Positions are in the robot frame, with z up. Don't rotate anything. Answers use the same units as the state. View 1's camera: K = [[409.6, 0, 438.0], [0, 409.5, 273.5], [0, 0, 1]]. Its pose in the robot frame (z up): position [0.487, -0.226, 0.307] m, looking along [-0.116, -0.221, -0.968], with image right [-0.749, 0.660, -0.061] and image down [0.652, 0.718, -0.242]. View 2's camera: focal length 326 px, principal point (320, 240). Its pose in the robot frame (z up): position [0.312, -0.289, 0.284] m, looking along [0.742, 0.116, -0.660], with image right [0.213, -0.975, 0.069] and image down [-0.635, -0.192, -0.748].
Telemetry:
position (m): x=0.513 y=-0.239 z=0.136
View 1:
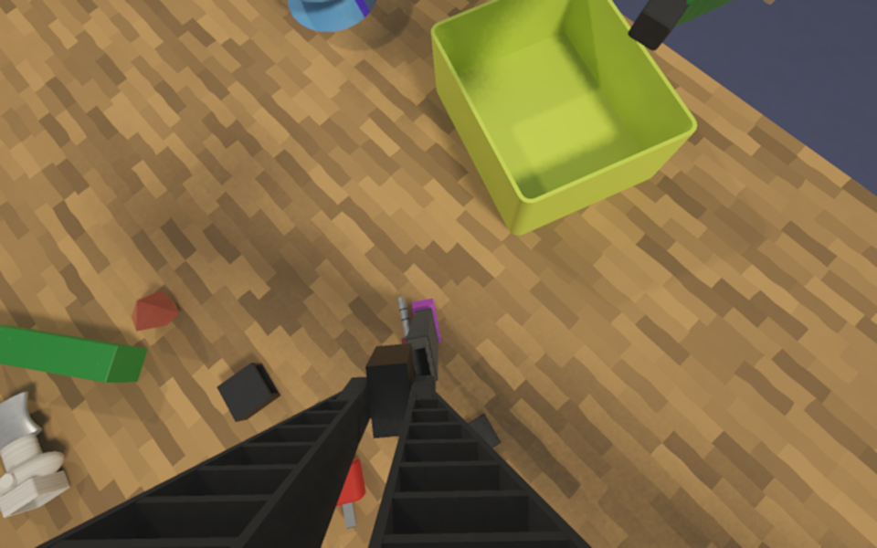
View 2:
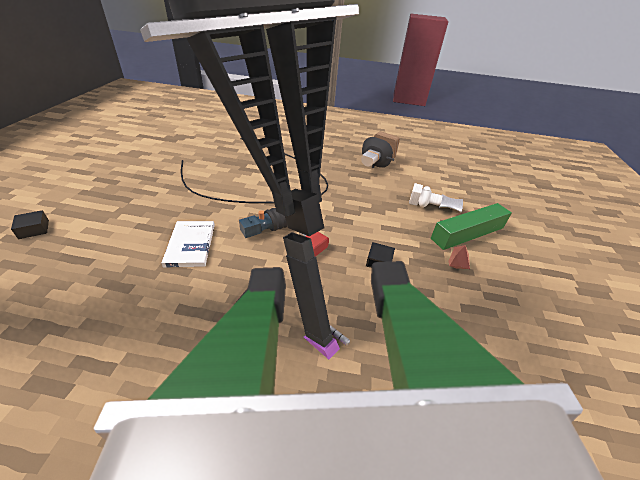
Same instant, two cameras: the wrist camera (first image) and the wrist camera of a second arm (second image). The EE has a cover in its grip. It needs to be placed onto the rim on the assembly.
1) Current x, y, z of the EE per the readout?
x=0.513 y=-0.239 z=0.136

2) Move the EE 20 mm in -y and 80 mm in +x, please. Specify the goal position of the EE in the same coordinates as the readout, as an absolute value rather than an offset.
x=0.593 y=-0.259 z=0.136
